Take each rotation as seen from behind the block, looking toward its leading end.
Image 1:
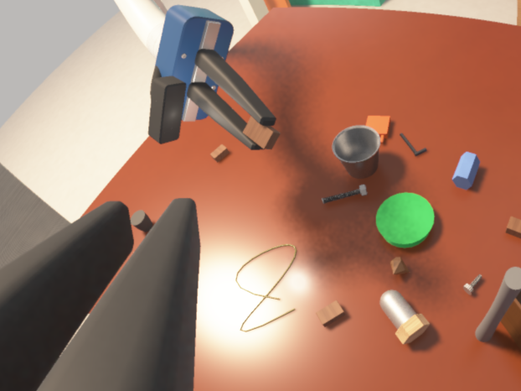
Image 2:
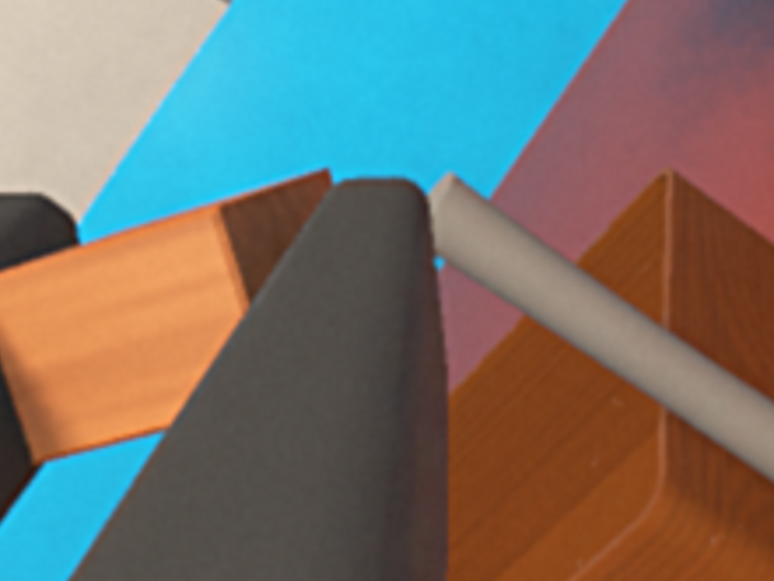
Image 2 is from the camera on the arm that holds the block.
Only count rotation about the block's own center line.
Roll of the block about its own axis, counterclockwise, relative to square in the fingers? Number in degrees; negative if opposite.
13.9
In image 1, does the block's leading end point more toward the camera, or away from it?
Toward
